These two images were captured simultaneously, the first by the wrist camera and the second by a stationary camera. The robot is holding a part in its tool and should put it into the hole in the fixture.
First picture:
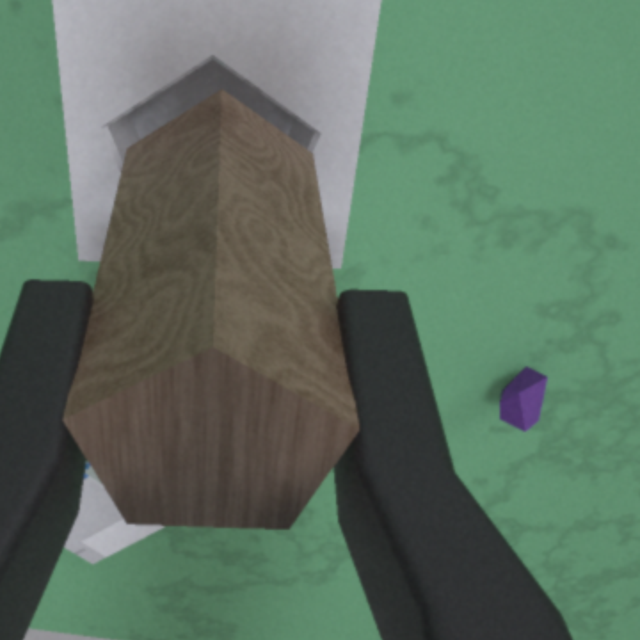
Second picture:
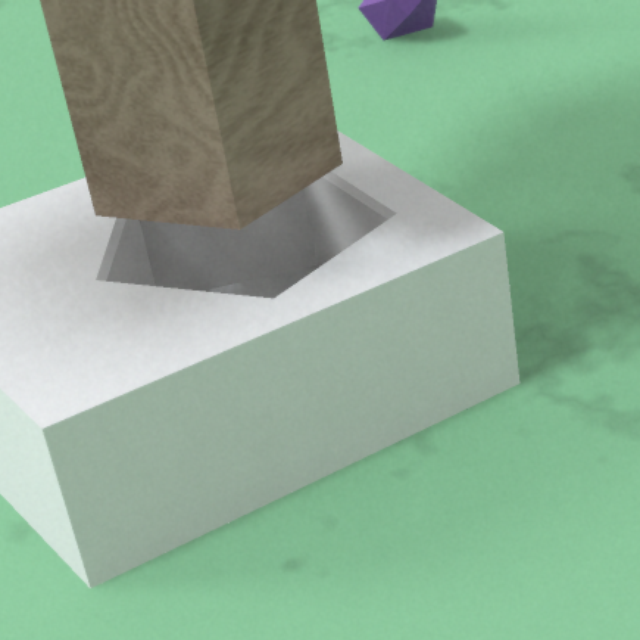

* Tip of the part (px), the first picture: [219, 176]
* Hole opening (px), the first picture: [210, 161]
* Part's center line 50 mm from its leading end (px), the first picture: [212, 372]
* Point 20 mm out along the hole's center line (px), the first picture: [207, 218]
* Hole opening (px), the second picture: [239, 224]
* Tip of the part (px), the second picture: [213, 172]
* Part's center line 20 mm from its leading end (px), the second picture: [185, 37]
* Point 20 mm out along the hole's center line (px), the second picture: [212, 94]
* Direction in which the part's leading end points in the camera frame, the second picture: [0.03, 0.78, 0.62]
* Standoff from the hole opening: 8.1 mm
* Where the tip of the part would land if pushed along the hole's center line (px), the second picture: [224, 223]
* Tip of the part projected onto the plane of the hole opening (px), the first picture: [219, 155]
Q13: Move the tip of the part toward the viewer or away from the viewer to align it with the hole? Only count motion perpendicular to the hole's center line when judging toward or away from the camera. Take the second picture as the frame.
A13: Toward
